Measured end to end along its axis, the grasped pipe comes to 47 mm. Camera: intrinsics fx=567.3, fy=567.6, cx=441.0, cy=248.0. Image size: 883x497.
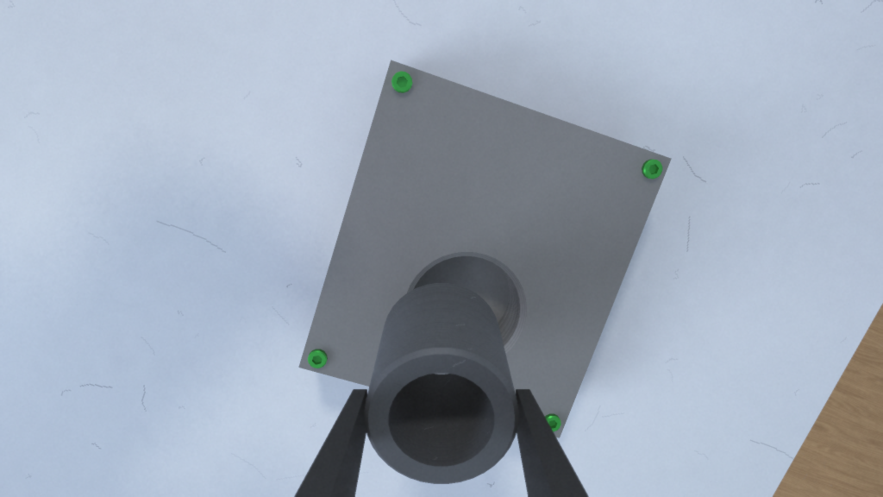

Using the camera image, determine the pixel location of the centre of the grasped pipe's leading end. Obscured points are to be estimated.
(441, 338)
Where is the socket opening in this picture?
(465, 312)
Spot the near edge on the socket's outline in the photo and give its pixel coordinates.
(451, 259)
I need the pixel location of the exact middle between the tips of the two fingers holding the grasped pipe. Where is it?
(441, 403)
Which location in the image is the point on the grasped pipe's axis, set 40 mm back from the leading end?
(441, 406)
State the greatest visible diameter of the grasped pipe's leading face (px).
117 px
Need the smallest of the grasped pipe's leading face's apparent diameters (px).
107 px
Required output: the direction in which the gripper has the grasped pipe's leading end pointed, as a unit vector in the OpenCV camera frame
[0.00, -0.27, 0.96]
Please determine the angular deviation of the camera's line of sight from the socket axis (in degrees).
20°
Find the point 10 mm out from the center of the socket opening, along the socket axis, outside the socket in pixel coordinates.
(468, 322)
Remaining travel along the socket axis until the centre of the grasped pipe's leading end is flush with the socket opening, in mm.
21 mm
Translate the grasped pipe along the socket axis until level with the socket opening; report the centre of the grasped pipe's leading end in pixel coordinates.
(437, 316)
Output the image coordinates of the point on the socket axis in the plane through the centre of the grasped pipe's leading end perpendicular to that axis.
(472, 334)
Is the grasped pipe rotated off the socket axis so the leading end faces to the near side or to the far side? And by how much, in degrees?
near side, 2°
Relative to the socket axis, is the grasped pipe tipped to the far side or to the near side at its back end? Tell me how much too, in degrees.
far side, 2°
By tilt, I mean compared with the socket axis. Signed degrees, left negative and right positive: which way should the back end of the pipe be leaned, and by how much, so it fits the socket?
+5°
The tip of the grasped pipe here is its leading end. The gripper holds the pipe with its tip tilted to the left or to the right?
The tip is tilted to the right.
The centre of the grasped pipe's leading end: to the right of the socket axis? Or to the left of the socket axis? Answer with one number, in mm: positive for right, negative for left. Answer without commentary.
-10
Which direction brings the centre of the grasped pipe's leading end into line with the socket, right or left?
right
